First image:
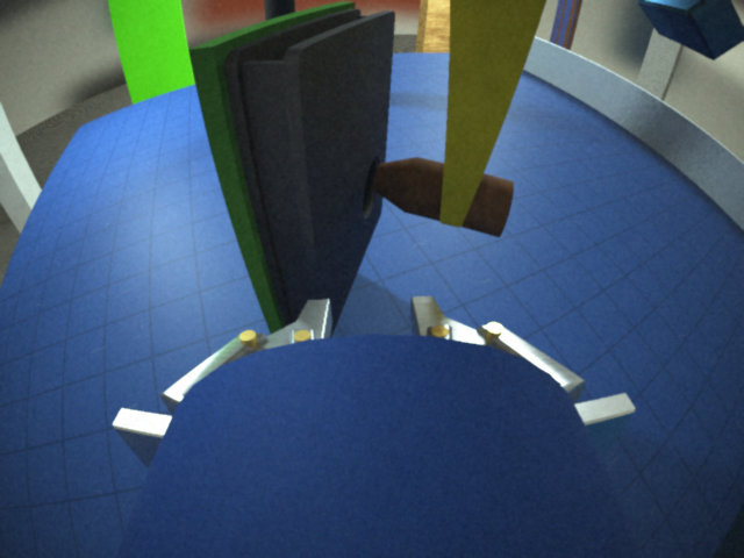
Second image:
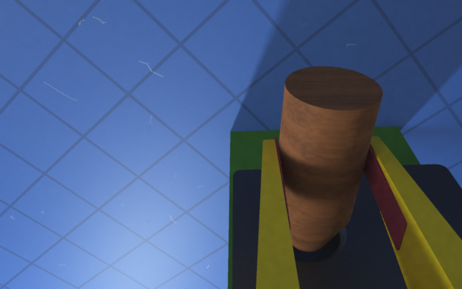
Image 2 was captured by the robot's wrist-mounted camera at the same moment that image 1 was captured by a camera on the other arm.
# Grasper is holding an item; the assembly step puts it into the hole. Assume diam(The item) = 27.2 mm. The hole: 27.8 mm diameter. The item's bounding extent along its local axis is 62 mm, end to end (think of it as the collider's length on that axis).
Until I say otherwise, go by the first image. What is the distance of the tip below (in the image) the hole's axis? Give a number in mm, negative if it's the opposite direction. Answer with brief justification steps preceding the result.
Tip at (378, 177), hole at (372, 187)
Gap along the axis ≈ 2.6 mm
Pushed straight in, it lands at (372, 176)
Its miss has a component of 10.8 px up in the image
Scale that way ≈ 2.03 px/mm
Offset = 10.8 / 2.03 = 5.3 mm
Answer: -5.3
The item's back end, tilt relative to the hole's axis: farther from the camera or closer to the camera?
Closer
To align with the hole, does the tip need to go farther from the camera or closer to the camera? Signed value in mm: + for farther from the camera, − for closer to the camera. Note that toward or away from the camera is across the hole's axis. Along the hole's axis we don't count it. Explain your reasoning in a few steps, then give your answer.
The first image: tip at (378, 177), hole at (372, 187)
The second image: tip at (306, 236), hole at (304, 229)
Let g be the gap along the axis, d the offset away from the first image's camera, and s the offset downward in the first image
s ≈ -5.3 mm
In the first image it looks 2.0 mm out along the axis: 0.98 g + 0.2 d = 2.0
In the second image it looks 0.8 mm across the axis (right is positive): -0.92 d + 0.39 s = 0.8
Solving: g = 2.7 mm, d = -3.1 mm
Answer: 3.1
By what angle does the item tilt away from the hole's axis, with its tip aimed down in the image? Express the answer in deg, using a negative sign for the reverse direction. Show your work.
Tip at (378, 177)
50 mm back along its center line: (480, 202)
If it were straight, that would be at (480, 199)
The difference has a component of 3.2 px down in the image
At about 2.11 px/mm, that's 3.2 / 2.11 = 1.5 mm
Its back end leans asin(1.5 / 50) = 2° that way, so its tip points up in the image
Answer: -2
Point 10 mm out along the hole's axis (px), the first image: (391, 191)
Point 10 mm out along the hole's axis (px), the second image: (306, 210)
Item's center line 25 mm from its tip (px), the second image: (315, 186)
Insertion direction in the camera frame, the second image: [0.04, 0.82, 0.57]
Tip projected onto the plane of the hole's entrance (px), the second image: (305, 241)
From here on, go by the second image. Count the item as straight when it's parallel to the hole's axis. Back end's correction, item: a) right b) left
b
